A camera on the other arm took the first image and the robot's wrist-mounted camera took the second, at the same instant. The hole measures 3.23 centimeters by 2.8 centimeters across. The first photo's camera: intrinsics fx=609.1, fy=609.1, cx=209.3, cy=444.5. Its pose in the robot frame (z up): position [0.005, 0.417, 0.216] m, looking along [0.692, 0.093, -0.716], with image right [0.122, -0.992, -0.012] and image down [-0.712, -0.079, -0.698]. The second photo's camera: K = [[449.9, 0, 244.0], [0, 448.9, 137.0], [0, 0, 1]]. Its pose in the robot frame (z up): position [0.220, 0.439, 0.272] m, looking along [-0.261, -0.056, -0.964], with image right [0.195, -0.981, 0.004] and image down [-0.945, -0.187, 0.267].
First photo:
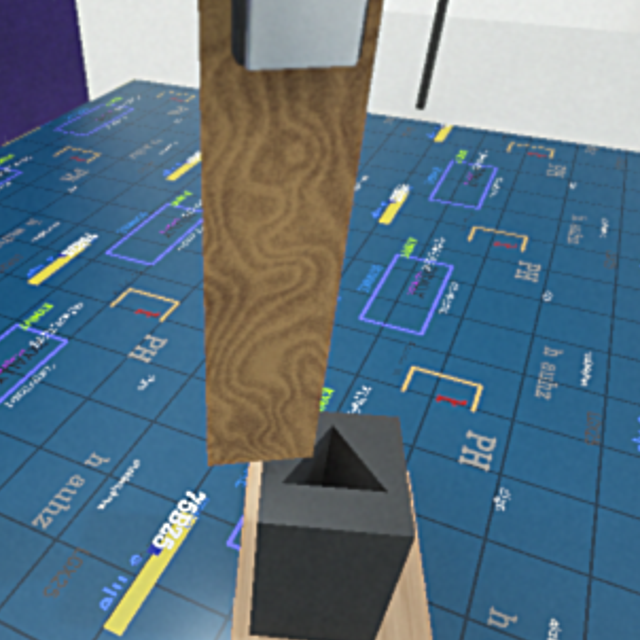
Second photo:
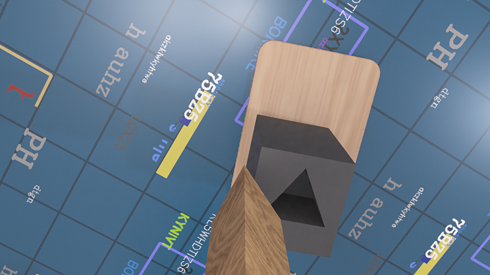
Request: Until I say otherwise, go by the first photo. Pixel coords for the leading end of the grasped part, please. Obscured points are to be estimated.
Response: (255,442)
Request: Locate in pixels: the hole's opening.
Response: (333,465)
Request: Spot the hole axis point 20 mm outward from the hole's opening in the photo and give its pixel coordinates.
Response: (343,419)
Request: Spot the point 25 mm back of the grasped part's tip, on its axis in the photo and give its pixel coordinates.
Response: (258,380)
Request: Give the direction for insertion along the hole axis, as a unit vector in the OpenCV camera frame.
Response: [0.01, 0.70, 0.72]
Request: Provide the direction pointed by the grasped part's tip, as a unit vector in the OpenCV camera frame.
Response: [0.01, 0.70, 0.72]
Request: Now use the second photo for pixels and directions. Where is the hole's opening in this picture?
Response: (296,204)
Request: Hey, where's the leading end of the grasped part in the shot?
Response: (245,201)
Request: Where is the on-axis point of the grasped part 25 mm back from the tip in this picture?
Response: (246,226)
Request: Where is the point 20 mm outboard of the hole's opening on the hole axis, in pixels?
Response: (302,223)
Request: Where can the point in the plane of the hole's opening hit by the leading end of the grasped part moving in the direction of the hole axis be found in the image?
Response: (245,194)
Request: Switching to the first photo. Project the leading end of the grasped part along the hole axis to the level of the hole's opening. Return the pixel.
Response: (254,458)
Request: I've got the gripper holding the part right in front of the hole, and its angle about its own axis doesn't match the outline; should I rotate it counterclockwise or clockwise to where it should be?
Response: Rotate it 13° clockwise.
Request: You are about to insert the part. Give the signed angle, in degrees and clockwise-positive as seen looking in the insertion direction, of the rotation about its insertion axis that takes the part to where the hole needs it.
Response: +13°
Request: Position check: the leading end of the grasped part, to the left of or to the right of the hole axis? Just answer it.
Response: left
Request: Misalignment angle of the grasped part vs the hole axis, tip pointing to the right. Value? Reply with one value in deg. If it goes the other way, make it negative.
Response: 0
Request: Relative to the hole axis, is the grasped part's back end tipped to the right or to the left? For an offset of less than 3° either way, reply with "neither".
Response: neither
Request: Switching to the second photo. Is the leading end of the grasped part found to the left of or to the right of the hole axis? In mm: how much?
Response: 23.6 mm left
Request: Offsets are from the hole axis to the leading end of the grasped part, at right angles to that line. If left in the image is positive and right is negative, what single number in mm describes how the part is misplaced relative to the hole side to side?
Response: +23.6 mm
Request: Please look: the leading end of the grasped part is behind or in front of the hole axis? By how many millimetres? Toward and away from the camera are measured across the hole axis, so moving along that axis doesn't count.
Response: 8.7 mm in front
